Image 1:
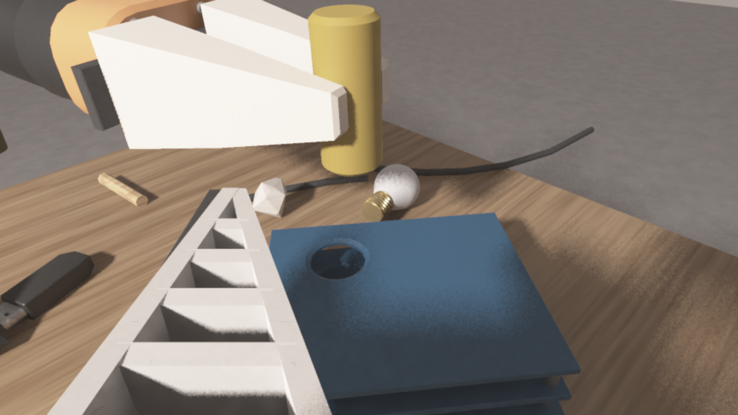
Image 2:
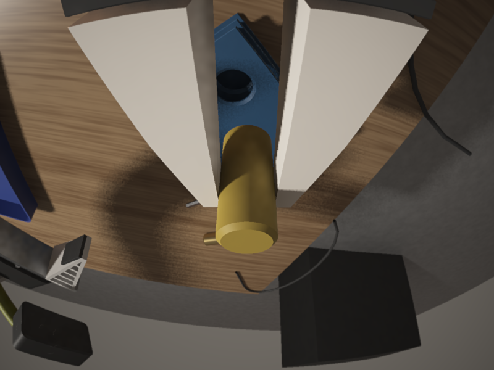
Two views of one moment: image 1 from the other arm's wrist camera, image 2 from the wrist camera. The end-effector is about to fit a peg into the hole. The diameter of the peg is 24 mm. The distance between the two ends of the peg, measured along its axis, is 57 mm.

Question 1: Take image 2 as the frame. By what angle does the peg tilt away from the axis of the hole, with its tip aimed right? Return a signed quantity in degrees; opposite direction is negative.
0

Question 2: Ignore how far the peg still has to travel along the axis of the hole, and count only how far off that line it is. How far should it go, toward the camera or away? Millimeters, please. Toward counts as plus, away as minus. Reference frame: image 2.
+4.3 mm

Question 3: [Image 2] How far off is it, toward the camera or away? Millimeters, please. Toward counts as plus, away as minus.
-4.3 mm

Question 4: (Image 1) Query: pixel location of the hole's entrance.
(337, 257)

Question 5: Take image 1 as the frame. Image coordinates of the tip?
(352, 163)

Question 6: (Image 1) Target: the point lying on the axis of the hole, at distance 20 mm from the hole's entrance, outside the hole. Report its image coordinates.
(334, 221)

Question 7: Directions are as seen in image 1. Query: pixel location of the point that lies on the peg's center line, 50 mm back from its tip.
(345, 32)

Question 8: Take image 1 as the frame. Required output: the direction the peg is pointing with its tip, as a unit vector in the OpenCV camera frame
[0.03, 0.83, 0.56]

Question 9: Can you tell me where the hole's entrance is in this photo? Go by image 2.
(233, 87)

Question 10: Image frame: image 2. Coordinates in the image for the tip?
(247, 140)

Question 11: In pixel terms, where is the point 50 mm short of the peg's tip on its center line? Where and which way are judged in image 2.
(246, 227)

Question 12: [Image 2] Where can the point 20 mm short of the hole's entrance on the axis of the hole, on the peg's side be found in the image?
(231, 106)

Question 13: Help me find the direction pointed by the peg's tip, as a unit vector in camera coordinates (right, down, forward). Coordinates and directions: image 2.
[0.01, -0.78, 0.63]

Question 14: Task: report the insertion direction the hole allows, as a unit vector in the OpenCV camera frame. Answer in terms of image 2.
[0.01, -0.78, 0.63]

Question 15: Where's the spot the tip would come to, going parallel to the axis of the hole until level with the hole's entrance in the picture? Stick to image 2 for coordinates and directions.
(247, 94)

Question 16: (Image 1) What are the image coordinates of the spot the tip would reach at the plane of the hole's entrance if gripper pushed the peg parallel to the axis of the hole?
(357, 249)

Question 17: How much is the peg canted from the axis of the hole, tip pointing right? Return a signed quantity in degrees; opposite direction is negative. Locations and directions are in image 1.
0
